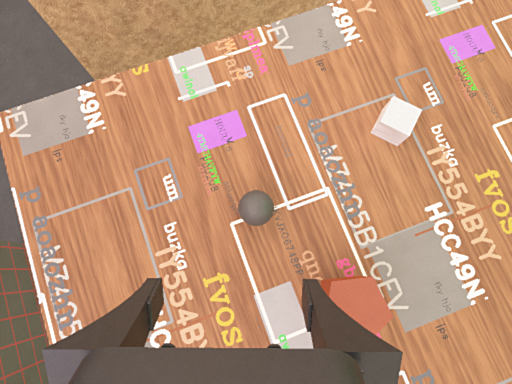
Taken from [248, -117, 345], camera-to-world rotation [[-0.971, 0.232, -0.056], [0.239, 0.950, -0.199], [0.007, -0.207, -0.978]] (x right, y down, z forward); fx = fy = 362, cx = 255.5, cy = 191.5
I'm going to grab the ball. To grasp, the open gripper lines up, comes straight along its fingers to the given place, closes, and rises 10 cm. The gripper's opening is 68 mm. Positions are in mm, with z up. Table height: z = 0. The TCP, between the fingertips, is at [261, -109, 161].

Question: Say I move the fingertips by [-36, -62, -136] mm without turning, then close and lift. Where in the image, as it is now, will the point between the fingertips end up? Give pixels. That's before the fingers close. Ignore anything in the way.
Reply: [264, 202]

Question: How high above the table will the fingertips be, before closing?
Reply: 24 mm

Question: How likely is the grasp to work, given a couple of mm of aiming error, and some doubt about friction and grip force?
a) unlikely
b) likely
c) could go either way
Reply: c
